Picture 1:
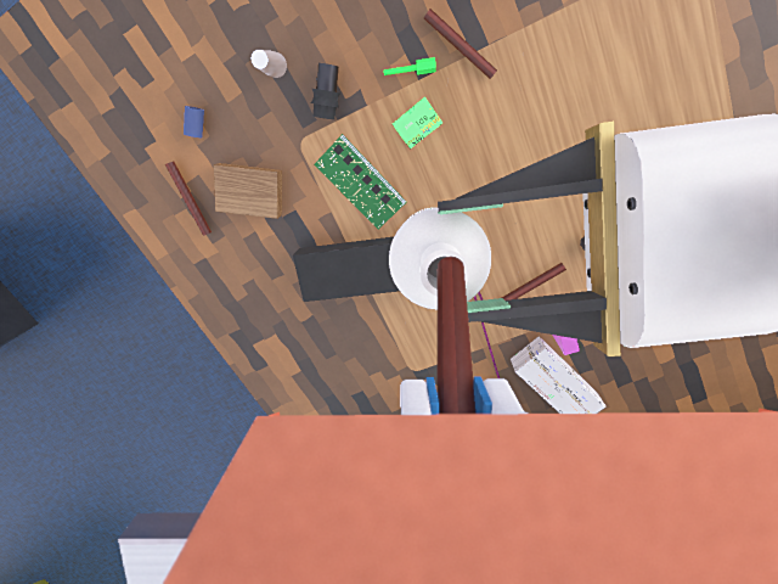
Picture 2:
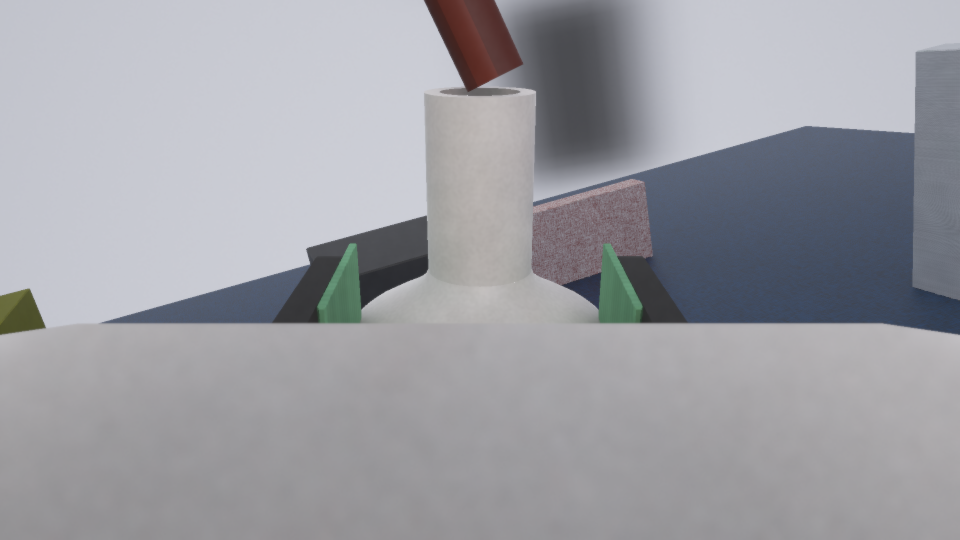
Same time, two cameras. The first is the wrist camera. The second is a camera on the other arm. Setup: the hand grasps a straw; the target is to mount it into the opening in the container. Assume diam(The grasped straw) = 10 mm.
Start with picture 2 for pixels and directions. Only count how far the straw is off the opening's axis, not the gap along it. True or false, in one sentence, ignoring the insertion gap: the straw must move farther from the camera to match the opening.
True, it must move farther from the camera.
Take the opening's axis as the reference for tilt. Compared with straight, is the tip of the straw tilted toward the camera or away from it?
The tip is tilted 5° toward the camera.
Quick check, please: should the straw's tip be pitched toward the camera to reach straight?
No
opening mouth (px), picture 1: (444, 273)
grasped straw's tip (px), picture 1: (450, 267)
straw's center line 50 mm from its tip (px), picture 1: (454, 366)
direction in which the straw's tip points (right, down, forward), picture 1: [0.09, -0.61, 0.79]
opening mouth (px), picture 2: (480, 91)
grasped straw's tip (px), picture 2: (495, 78)
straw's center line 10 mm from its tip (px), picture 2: (468, 19)
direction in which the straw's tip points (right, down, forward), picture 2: [0.44, 0.87, 0.23]
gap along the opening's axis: 2 mm
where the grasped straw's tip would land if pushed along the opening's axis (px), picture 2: (495, 93)
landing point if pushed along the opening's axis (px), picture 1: (450, 266)
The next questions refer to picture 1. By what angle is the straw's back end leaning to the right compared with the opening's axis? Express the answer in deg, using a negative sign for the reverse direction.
-1
